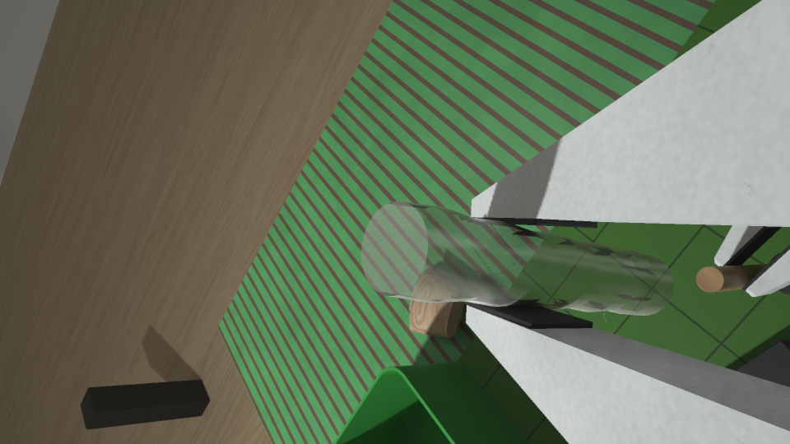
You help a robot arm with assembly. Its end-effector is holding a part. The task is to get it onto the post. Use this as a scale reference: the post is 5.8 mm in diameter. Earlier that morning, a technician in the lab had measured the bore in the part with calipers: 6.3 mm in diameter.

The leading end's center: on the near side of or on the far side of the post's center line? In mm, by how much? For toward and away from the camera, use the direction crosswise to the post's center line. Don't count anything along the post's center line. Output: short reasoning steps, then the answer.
Leading end at (642, 284), post at (709, 279)
Gap along the axis ≈ 28.5 mm
Pushed straight on, it lands at (702, 279)
Its miss has a component of 6.8 px to the far side
Scale that way ≈ 4.7 px/mm
Offset = 6.8 / 4.7 = 1.4 mm
Answer: Far side, 1.4 mm

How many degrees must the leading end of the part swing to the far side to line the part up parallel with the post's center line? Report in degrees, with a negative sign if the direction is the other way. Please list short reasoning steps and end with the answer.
If it were straight, the part would be seen about 26° from end-on
It's seen about 23° from end-on
Its tail end leans 26 - 23 = 3° to the near side, so its leading end points to the far side
Answer: -3

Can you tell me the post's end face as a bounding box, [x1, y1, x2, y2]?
[696, 266, 723, 292]

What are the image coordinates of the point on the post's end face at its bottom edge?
(711, 292)

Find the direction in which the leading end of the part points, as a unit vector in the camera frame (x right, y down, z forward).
[0.72, 0.13, 0.68]

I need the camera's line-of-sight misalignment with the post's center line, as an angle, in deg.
21°

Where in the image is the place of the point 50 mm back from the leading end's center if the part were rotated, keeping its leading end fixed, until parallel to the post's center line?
(468, 298)
